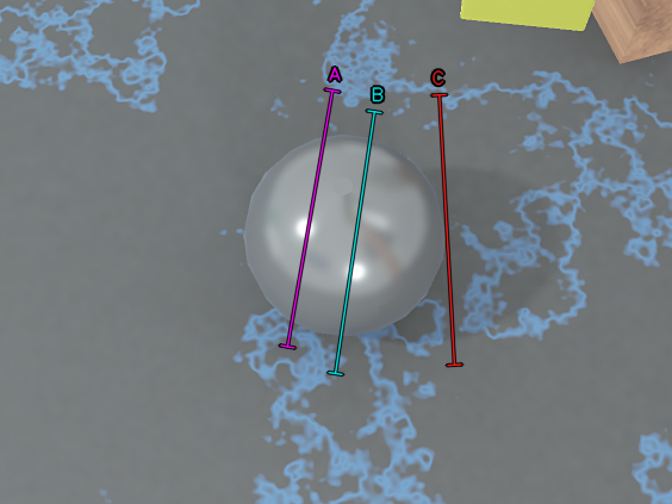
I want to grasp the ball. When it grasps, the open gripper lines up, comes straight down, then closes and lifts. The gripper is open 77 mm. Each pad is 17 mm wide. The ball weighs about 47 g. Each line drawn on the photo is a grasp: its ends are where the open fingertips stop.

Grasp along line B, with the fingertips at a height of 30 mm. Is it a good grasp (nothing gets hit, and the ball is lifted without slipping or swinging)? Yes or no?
Yes
